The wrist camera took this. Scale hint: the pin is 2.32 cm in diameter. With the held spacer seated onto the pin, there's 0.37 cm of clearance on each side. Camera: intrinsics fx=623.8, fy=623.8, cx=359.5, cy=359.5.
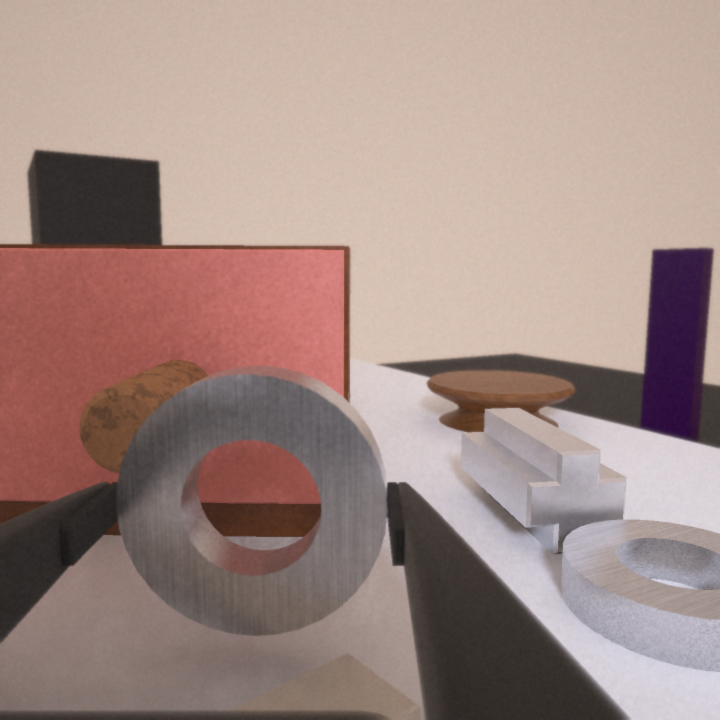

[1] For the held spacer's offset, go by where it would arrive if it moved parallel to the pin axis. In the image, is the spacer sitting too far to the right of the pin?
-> Yes
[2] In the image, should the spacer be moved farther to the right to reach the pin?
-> No
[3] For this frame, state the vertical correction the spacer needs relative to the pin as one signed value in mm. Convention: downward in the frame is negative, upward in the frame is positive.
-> +11.1 mm
